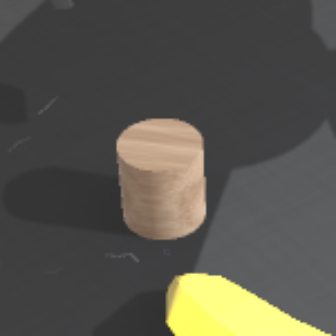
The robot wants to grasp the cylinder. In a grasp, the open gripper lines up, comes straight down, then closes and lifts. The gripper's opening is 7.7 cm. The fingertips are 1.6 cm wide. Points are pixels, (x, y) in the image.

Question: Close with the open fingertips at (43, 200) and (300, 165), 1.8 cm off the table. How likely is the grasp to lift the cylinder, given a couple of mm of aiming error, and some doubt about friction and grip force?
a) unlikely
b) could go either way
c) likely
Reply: b
